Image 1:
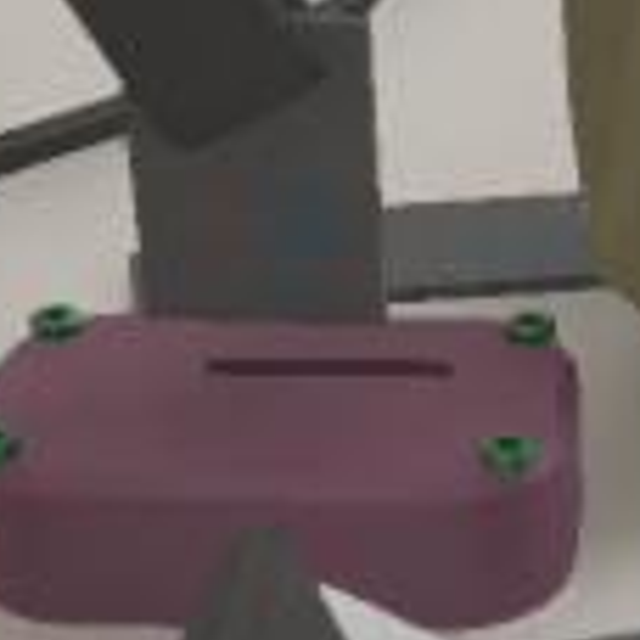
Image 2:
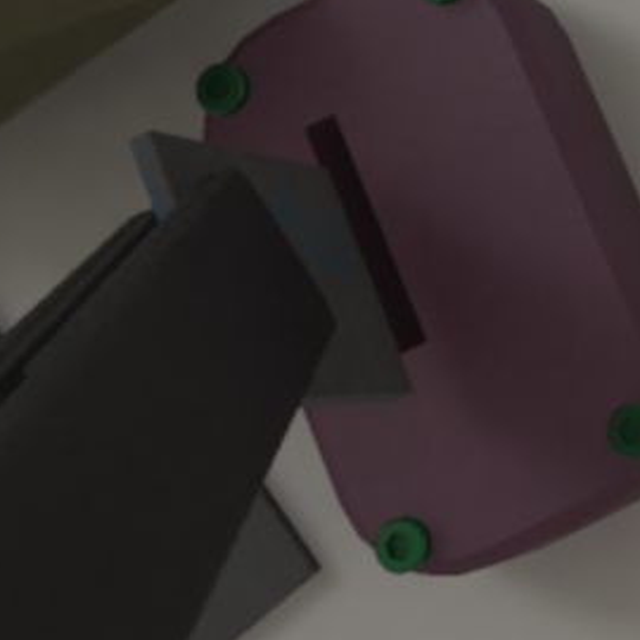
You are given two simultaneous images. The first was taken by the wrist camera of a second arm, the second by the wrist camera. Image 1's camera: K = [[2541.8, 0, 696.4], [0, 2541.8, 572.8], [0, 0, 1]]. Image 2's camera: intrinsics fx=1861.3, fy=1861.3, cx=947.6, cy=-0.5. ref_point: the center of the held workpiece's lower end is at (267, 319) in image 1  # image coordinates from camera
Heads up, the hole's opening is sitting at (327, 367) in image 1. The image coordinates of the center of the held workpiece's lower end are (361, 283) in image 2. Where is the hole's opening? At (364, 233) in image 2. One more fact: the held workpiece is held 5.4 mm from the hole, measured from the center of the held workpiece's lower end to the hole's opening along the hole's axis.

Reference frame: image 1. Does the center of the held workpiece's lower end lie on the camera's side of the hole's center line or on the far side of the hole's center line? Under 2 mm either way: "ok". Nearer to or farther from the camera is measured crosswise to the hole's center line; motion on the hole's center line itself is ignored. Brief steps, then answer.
Image 1: leading end at (267, 319), hole at (327, 367)
Image 2: leading end at (361, 283), hole at (364, 233)
Let g be the gap along the axis, d the offset away from image 1's camera, and s the offset to the right in image 1
s ≈ -5.5 mm
In image 1 it looks 5.3 mm out along the axis: 0.88 g + 0.47 d + 0.01 s = 5.3
In image 2 it looks 4.8 mm across the axis (down is positive): 0.69 d - 0.72 s = 4.8
Solving: g = 5.4 mm, d = 1.2 mm
Answer: ok
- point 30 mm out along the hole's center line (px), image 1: (301, 90)
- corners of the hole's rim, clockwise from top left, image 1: (206, 357), (453, 361), (449, 377), (199, 374)
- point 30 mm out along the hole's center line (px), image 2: (213, 217)
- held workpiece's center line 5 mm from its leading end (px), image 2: (338, 281)
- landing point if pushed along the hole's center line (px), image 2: (385, 284)
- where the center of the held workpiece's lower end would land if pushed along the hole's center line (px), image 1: (272, 366)
